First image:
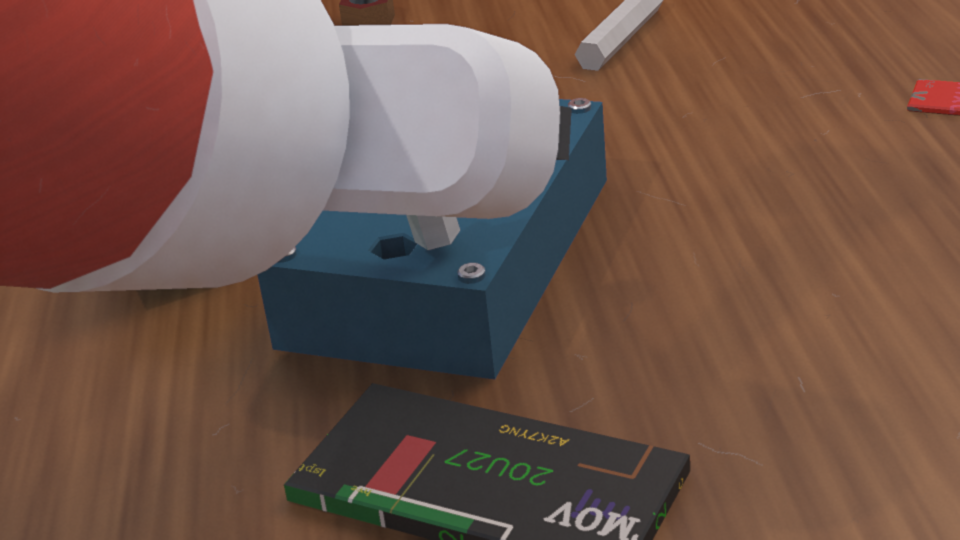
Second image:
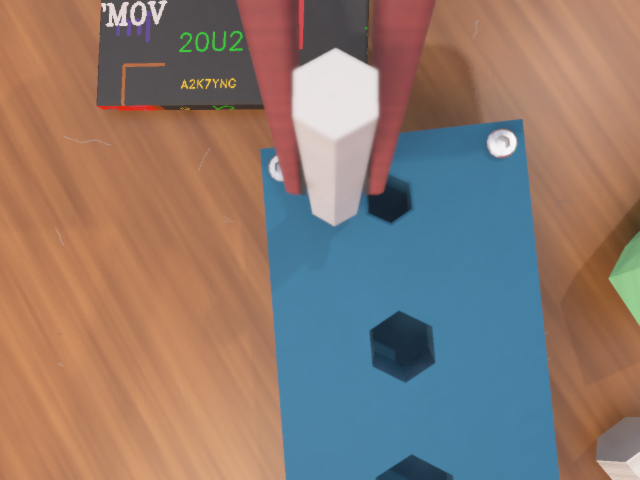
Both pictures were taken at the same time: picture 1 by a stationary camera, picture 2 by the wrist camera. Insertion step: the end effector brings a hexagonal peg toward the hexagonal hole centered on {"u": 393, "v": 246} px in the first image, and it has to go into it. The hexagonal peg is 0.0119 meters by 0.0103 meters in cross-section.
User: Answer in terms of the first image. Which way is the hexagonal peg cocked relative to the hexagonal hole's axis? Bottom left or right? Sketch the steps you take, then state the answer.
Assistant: Bottom at x=437, y=236
10 mm back along its center line: x=427, y=204
If it were straight, that would be at x=433, y=201
The difference has a component of 6.0 px left
At about 4.0 px/mm, that's 6.0 / 4.0 = 1.5 mm
Its top leans asin(1.5 / 10) = 9° that way, so its bottom points right
Answer: Right

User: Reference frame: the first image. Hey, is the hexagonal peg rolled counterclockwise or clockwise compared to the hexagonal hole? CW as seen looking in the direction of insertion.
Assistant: Clockwise

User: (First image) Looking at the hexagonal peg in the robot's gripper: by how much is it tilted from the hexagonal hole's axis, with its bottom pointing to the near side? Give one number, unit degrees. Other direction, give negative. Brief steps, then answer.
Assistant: Bottom at x=437, y=236
10 mm back along its center line: x=427, y=204
If it were straight, that would be at x=433, y=201
The difference has a component of 1.0 px to the near side
At about 1.93 px/mm, that's 1.0 / 1.93 = 0.5 mm
Its top leans asin(0.5 / 10) = 3° that way, so its bottom points to the far side
Answer: -3

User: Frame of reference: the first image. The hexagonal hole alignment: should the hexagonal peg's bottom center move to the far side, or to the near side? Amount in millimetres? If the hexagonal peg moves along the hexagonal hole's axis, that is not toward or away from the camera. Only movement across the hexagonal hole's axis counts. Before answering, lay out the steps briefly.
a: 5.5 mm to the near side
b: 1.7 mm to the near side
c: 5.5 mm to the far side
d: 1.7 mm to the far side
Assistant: Bottom at x=437, y=236, hexagonal hole at x=393, y=246
Gap along the axis ≈ 4.3 mm
Pushed straight in, it lands at x=439, y=250
Its miss has a component of 10.8 px to the near side
Scale that way ≈ 1.98 px/mm
Offset = 10.8 / 1.98 = 5.5 mm
Answer: c
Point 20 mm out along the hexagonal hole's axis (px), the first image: x=383, y=178
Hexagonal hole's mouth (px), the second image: x=388, y=198
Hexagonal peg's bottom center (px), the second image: x=334, y=201
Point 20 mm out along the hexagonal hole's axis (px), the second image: x=389, y=186
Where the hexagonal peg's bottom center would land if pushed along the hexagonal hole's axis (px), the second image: x=336, y=203
